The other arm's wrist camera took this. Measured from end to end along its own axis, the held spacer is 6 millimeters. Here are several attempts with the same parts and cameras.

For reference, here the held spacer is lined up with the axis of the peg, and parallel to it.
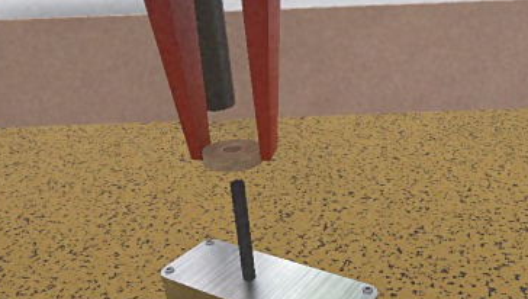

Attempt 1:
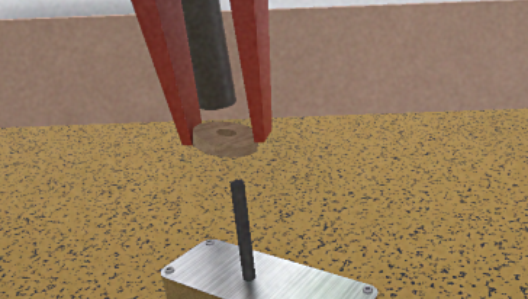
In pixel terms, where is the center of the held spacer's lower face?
(225, 145)

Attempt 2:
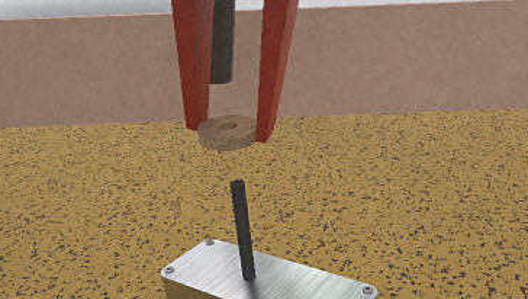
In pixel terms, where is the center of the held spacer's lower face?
(229, 138)

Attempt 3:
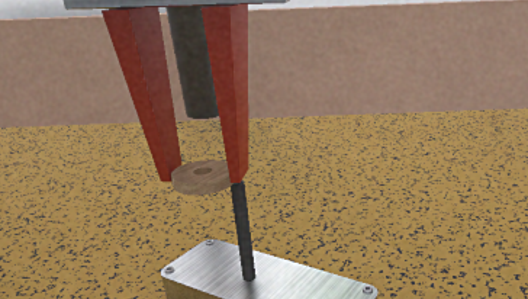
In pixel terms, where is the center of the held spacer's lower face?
(204, 182)
